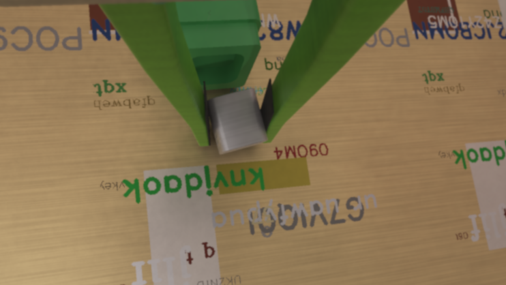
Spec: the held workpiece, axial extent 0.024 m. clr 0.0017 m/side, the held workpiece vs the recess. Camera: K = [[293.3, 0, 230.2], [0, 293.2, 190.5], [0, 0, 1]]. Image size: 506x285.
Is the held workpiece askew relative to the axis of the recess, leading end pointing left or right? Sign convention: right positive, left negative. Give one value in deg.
-5
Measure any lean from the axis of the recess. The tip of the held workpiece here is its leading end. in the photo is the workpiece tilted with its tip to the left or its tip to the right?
left
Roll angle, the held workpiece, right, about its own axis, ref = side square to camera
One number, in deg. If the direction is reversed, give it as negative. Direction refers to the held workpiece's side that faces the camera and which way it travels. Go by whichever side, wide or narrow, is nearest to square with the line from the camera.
7
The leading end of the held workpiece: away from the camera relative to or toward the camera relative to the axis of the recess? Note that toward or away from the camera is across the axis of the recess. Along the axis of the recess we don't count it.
away
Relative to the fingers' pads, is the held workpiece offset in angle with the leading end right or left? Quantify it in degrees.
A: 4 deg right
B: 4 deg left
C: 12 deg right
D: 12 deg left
D
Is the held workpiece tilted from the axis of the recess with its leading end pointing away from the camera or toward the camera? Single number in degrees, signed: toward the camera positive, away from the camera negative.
12
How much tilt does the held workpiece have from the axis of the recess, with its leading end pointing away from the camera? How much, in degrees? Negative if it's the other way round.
-12
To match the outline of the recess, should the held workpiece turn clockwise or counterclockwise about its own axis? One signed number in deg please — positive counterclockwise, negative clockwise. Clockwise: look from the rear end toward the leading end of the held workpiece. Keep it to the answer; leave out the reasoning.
-8
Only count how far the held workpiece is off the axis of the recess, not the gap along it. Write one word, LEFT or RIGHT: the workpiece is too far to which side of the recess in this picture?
RIGHT
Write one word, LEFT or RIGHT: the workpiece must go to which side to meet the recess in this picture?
LEFT
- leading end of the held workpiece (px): (229, 98)
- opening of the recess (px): (214, 71)
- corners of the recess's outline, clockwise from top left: (188, 56), (246, 53), (235, 82), (186, 86)
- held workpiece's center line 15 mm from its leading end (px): (237, 129)
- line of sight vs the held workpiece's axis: 79 deg
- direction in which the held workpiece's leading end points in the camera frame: [-0.26, -0.96, -0.10]
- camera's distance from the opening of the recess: 15.1 cm
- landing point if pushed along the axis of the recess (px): (224, 70)
